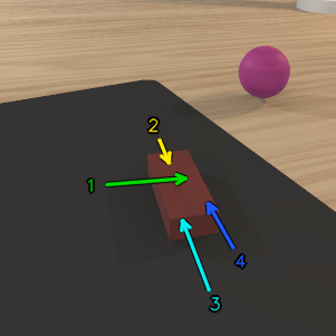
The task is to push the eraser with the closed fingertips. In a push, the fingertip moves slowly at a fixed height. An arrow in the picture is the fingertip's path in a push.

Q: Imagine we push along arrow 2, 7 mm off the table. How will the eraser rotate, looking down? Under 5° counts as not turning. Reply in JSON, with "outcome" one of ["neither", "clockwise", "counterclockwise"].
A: {"outcome": "neither"}
